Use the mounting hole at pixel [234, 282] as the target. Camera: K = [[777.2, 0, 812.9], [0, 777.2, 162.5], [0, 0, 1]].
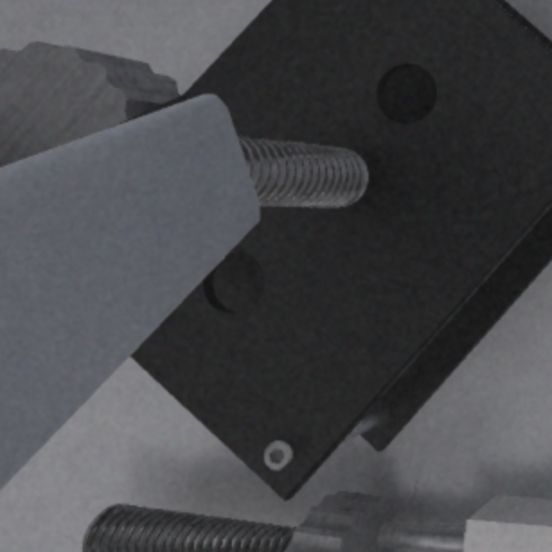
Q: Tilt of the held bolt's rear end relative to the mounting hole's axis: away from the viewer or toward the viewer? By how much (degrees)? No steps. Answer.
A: Away, 4 deg

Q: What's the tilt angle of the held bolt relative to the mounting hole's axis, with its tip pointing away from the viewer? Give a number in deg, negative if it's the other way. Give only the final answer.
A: -4

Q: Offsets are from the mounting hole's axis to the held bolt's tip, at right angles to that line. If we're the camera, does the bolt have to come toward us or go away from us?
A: away from us

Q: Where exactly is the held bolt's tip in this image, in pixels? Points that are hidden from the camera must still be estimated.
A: [342, 178]

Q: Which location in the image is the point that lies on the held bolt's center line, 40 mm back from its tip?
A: [104, 160]

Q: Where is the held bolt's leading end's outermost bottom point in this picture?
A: [341, 207]

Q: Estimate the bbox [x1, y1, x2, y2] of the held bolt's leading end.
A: [315, 149, 369, 207]

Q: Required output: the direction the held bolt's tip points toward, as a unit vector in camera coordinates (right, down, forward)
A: [0.08, 0.07, 0.99]

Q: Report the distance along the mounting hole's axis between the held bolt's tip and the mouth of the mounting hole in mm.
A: 1 mm

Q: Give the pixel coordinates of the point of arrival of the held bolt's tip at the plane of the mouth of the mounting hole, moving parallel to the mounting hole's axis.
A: [347, 178]

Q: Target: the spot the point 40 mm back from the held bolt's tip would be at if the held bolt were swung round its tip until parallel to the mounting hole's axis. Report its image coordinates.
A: [130, 157]
